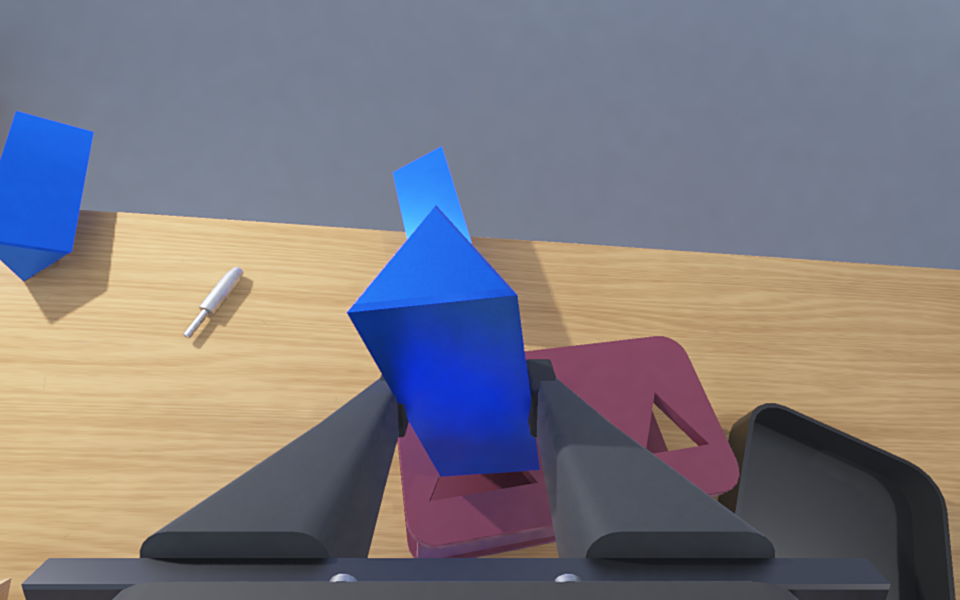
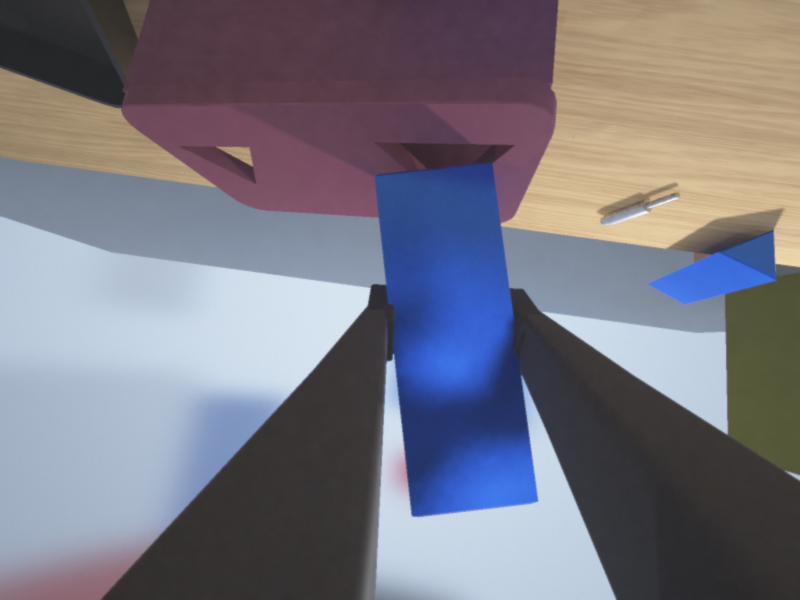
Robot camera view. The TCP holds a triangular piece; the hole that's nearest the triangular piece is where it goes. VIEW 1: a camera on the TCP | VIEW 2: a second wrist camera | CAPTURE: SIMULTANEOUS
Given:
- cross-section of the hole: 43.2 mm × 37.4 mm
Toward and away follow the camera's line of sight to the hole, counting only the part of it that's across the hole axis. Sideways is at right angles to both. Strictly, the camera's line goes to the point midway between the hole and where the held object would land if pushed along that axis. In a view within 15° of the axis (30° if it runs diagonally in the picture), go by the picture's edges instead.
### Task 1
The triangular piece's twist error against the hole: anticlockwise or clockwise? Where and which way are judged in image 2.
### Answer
The twist error is clockwise.

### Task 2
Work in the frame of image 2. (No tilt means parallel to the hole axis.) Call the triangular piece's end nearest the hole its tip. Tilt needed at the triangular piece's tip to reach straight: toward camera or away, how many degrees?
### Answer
Away, 6°

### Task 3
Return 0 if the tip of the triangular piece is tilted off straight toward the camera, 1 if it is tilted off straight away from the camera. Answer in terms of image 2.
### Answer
0

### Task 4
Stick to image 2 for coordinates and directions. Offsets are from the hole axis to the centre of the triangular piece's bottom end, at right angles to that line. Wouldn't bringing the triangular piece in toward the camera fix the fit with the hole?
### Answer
Yes

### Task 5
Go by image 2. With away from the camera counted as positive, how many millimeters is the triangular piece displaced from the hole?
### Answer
3.9 mm

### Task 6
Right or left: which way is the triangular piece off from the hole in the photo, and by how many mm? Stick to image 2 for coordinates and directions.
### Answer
Left, 4.0 mm

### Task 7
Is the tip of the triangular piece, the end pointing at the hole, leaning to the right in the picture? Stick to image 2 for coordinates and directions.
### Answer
No
